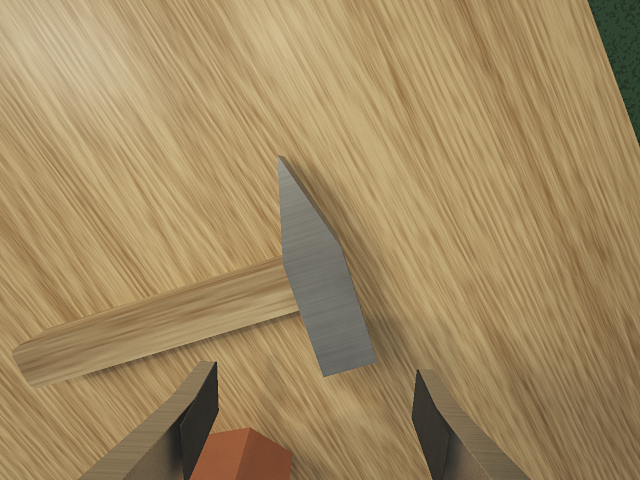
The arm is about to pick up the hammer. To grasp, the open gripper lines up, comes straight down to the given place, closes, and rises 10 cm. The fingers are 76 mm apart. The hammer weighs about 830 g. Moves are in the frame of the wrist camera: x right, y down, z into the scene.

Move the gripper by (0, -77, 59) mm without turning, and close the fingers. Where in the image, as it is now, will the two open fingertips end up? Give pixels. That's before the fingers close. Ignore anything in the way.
(250, 203) and (385, 208)

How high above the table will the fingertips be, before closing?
12 mm

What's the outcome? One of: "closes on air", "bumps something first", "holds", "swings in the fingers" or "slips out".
swings in the fingers

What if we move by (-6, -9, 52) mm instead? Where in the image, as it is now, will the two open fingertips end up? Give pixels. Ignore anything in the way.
(235, 328) and (375, 334)

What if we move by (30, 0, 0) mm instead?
(294, 386) and (490, 394)

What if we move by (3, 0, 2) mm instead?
(227, 384) and (420, 392)

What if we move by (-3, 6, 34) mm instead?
(234, 369) and (389, 374)
